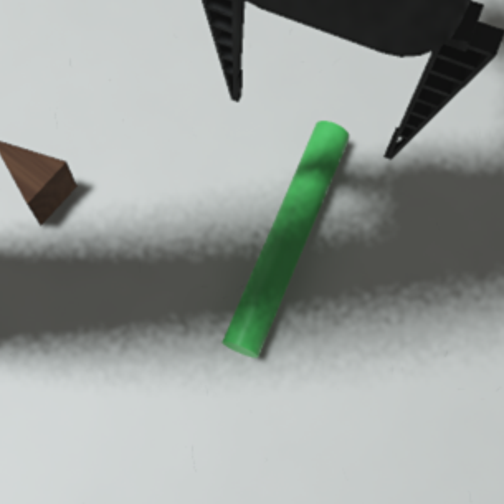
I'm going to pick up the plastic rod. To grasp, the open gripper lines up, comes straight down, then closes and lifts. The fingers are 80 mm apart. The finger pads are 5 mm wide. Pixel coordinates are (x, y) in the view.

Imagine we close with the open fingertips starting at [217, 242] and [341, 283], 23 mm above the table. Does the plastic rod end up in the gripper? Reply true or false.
false
